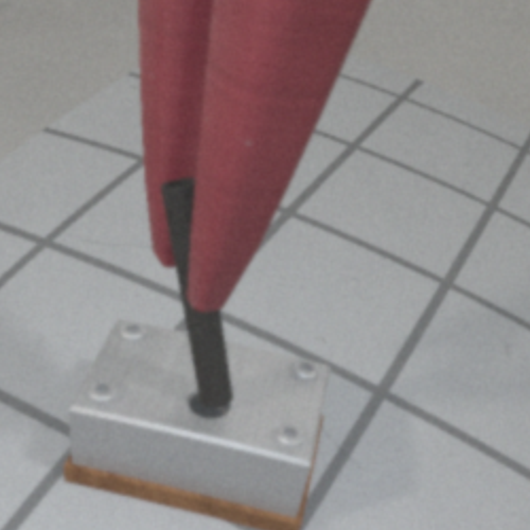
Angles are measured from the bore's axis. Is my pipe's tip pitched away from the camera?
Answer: No.
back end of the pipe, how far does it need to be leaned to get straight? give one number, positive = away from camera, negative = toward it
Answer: -10°
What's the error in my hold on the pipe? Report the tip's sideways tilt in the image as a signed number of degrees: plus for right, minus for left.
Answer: 14°
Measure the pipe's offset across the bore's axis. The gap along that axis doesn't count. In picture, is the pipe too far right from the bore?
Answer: Yes
